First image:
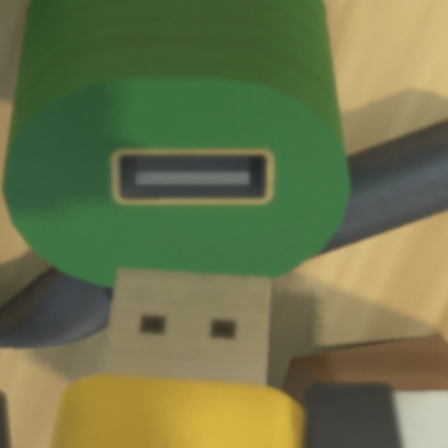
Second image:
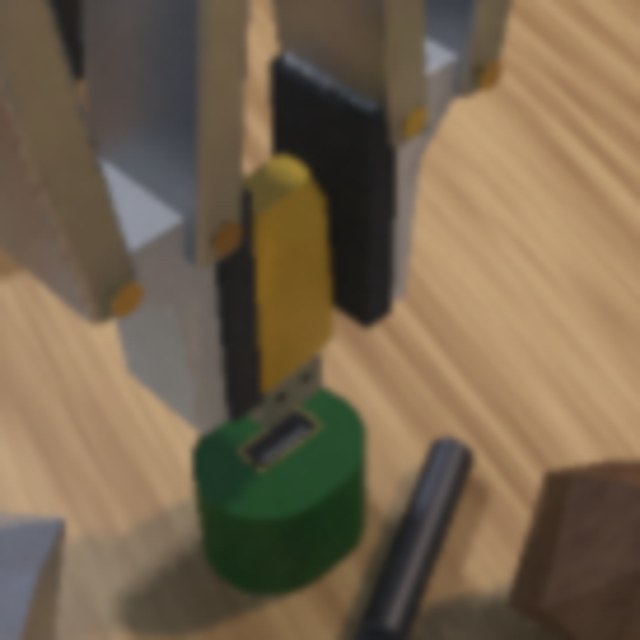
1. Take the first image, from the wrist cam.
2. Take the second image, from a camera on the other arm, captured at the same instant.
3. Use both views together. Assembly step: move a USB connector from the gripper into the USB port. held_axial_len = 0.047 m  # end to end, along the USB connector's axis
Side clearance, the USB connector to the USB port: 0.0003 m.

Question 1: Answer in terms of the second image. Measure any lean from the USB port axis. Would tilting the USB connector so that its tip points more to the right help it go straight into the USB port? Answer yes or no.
no
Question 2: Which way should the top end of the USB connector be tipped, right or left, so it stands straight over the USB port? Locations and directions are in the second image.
It should be tipped right.
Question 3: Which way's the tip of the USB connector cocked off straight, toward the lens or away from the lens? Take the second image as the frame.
Away
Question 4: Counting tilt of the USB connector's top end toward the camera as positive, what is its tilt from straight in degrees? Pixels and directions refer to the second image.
4.5°
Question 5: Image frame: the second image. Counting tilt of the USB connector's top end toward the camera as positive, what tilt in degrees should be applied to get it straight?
-4.5°
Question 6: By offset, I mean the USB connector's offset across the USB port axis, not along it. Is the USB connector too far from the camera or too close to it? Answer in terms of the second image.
Too close to the camera, by 2 mm.
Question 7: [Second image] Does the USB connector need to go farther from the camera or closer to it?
Farther from the camera, by 2 mm.
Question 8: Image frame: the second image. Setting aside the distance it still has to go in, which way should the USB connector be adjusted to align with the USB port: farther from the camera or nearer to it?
Farther
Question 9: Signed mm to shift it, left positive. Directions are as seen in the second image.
1 mm
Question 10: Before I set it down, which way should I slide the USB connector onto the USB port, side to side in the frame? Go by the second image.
Left
